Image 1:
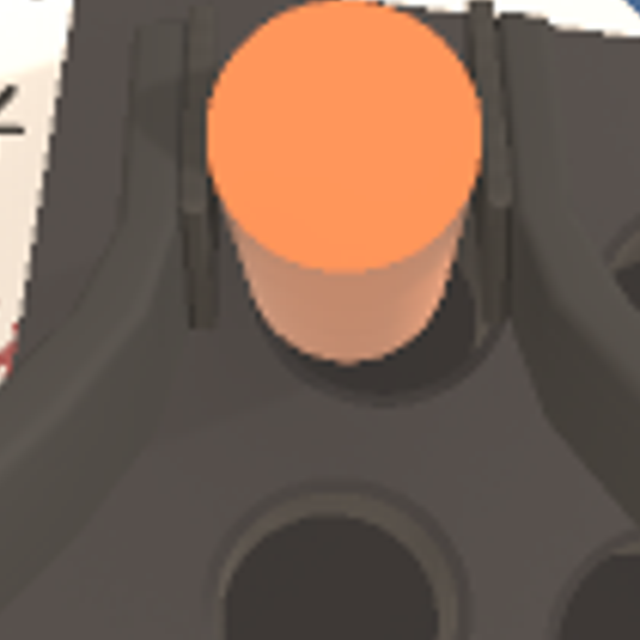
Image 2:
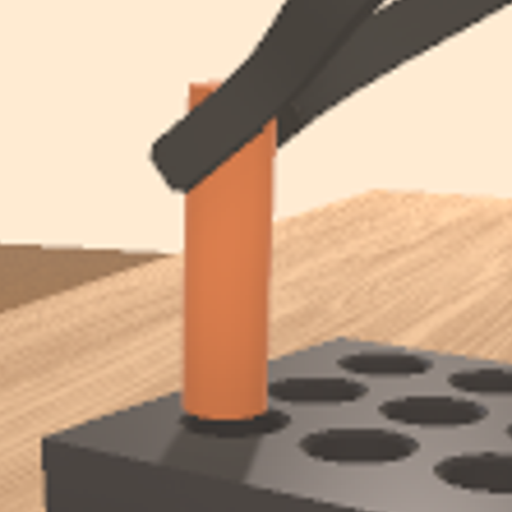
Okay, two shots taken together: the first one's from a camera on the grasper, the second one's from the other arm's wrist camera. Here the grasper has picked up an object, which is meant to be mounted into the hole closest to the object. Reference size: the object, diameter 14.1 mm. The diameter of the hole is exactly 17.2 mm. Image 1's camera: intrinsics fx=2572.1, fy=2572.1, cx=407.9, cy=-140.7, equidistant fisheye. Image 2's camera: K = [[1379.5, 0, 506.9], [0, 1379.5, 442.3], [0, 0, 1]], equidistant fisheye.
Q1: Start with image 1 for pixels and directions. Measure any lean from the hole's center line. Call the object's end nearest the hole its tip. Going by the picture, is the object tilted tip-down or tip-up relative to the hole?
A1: tip-up
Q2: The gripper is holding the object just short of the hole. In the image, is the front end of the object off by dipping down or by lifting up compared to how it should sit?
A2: up
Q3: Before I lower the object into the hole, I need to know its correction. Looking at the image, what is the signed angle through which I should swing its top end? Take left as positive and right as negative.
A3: -2°
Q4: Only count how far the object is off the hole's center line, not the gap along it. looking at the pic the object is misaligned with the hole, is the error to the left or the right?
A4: to the left
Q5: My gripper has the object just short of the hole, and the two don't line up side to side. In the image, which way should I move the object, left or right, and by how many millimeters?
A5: Right, 2.6 mm
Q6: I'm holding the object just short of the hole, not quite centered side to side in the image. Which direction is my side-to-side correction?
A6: Rightward.
